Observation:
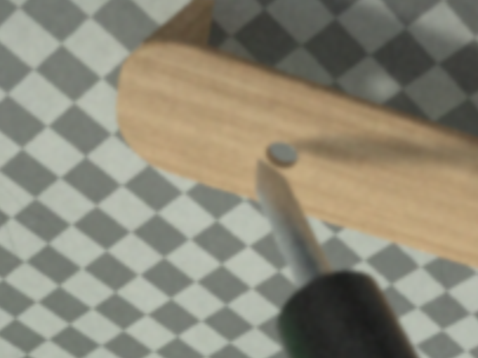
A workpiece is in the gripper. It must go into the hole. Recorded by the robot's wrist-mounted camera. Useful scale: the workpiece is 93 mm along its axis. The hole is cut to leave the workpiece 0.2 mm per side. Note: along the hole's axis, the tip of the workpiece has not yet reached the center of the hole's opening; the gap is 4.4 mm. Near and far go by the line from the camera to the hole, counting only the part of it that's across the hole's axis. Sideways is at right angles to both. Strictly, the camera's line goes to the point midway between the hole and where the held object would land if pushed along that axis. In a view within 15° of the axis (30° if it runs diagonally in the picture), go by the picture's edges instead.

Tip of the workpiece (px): (259, 160)
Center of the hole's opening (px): (281, 155)
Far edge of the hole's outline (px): (275, 166)
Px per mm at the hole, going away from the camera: 4.7
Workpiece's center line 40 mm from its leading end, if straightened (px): (137, 356)
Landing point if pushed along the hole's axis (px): (268, 145)

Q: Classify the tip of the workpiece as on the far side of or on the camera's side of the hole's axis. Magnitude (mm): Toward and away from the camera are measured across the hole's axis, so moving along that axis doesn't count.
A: Camera's side, 0.5 mm

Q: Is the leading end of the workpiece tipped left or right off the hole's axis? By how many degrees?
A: Left, 29°

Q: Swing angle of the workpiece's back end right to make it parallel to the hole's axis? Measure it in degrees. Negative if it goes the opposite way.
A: -29
